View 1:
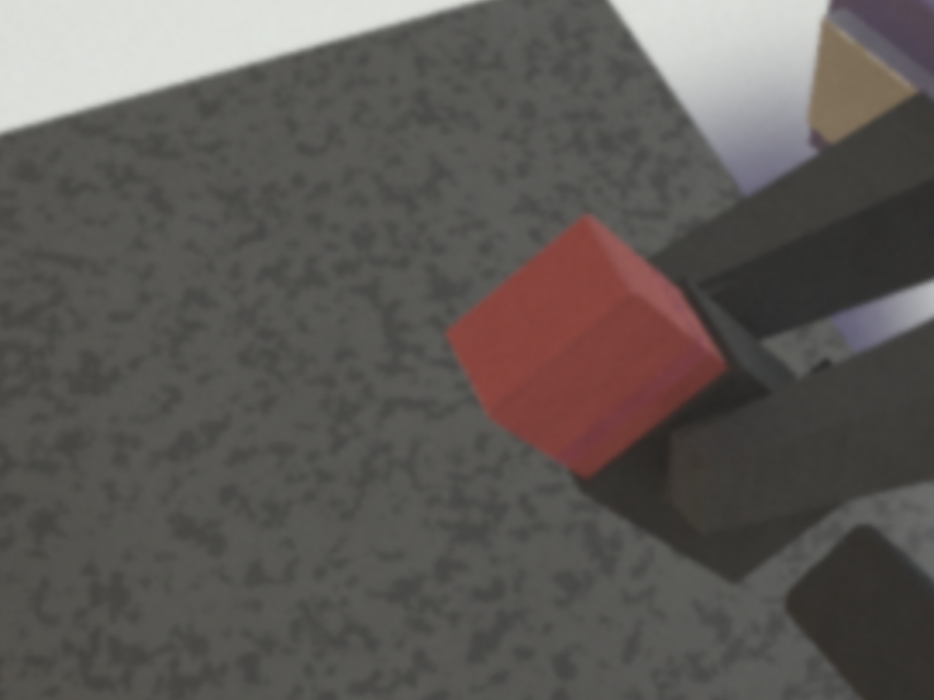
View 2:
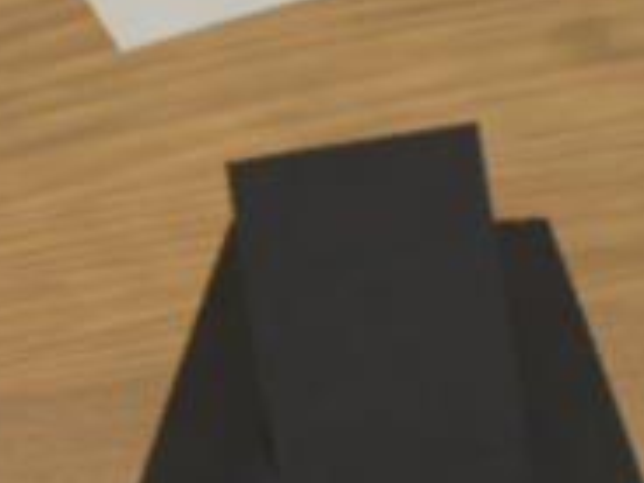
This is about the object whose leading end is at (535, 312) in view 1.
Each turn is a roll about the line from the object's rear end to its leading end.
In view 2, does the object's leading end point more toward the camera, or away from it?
Away

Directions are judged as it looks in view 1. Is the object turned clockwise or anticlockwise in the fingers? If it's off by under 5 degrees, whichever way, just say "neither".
Clockwise

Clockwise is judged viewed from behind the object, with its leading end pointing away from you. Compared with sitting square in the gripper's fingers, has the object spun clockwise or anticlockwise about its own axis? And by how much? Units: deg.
Anticlockwise, 9 degrees

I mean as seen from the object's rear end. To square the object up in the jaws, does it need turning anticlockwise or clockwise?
Clockwise

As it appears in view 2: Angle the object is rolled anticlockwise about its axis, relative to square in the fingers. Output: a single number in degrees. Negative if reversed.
9
